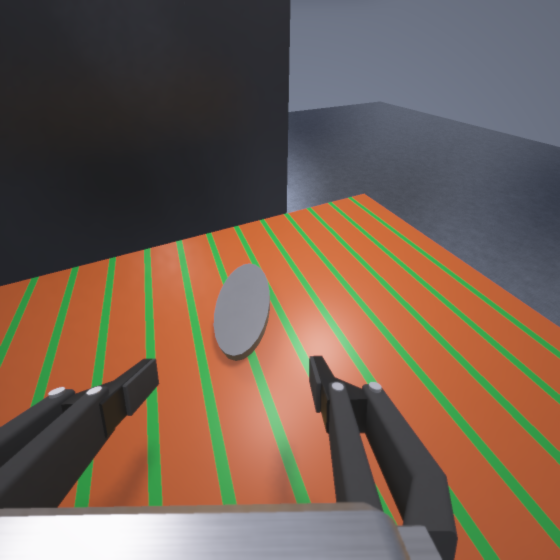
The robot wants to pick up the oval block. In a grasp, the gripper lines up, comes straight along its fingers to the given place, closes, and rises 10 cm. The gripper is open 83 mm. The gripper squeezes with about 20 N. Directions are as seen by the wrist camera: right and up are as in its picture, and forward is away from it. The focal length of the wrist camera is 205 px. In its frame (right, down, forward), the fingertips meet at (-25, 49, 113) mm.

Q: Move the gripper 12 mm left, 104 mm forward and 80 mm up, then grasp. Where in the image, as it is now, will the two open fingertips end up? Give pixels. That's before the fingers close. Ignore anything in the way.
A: (205, 251) and (283, 250)

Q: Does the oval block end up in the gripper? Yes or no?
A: No
